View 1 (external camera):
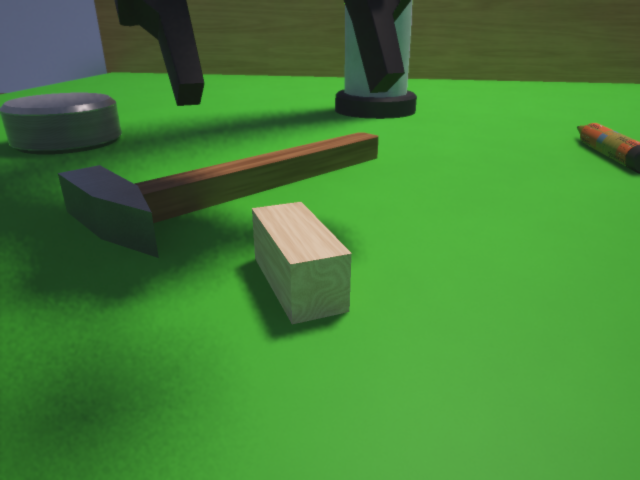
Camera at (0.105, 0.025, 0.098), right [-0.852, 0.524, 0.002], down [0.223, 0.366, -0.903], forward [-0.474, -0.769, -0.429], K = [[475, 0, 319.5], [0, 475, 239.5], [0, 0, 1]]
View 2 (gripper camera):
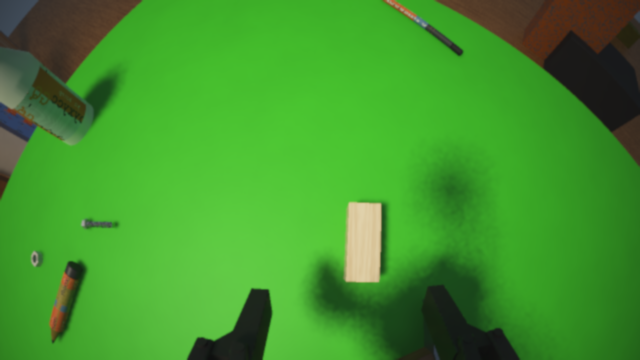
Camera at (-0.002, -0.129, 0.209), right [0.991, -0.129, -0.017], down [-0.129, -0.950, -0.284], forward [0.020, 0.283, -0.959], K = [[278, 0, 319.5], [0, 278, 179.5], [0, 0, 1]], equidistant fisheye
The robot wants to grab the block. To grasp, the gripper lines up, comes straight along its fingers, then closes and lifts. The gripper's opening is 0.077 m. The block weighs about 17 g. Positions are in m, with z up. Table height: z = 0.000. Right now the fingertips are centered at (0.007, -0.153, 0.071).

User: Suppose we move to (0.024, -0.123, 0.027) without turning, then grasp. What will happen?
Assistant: It's held firmly, and lifts cleanly.

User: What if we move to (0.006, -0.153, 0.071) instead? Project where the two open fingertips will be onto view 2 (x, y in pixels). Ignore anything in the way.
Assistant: (268, 302) and (422, 299)

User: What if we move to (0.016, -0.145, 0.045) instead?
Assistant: (292, 280) and (420, 277)

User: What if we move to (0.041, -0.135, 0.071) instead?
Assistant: (335, 259) and (475, 251)

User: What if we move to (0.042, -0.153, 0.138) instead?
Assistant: (358, 325) and (574, 287)

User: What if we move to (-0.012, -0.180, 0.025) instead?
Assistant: (261, 332) and (378, 334)

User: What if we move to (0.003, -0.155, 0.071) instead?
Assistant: (264, 306) and (417, 304)
